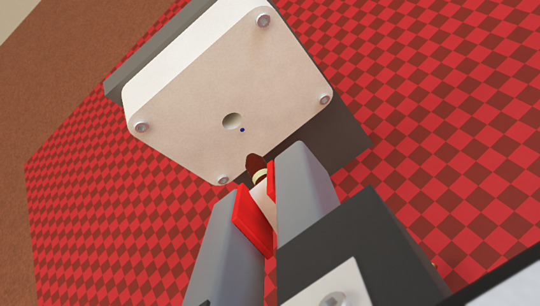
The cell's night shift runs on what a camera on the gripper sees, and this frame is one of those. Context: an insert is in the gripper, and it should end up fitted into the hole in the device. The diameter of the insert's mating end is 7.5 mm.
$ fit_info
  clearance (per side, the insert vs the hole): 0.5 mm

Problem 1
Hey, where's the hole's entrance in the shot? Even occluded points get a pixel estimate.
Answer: (232, 121)
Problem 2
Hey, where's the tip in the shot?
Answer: (250, 156)
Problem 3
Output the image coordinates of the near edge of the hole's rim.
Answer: (228, 113)
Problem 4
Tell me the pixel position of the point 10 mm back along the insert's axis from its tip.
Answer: (261, 175)
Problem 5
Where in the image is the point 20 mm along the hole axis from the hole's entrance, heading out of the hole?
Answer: (248, 152)
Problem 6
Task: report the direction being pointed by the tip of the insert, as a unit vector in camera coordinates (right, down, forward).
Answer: [-0.41, -0.66, 0.63]
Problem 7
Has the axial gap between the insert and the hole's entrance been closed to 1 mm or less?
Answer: no
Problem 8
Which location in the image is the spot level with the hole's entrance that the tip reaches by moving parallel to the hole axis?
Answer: (232, 120)
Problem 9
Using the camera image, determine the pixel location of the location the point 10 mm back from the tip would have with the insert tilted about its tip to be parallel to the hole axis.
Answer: (260, 175)
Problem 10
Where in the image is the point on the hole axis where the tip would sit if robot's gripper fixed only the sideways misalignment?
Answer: (250, 157)
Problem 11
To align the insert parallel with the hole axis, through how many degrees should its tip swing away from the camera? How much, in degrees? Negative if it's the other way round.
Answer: 2
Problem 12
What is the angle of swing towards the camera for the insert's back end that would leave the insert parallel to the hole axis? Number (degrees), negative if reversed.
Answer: 2
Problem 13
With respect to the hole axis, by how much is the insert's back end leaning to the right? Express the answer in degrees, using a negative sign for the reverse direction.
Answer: 3
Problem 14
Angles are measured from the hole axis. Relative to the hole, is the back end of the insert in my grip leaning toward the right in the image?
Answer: Yes
